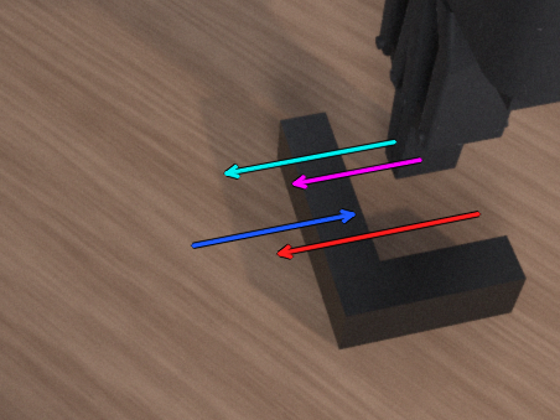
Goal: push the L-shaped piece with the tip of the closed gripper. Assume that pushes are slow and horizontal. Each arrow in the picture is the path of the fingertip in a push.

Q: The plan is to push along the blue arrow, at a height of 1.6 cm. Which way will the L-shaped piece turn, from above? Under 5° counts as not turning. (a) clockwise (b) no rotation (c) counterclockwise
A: a
